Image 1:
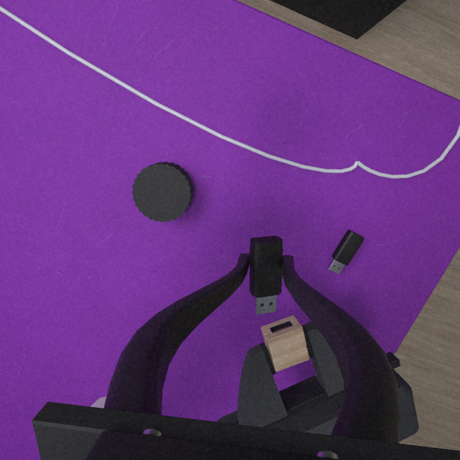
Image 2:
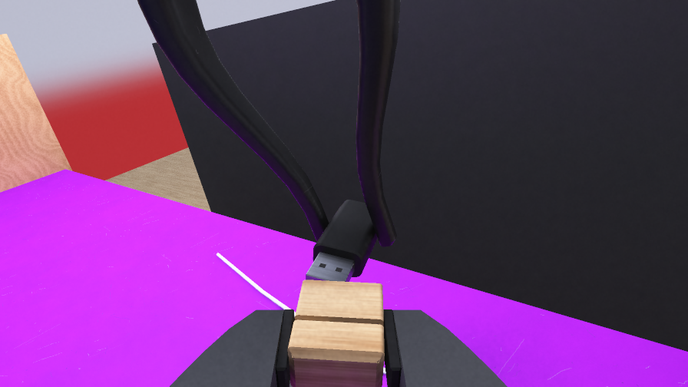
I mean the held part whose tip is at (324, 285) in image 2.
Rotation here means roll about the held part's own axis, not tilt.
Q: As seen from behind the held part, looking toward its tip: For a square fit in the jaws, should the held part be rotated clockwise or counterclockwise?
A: clockwise
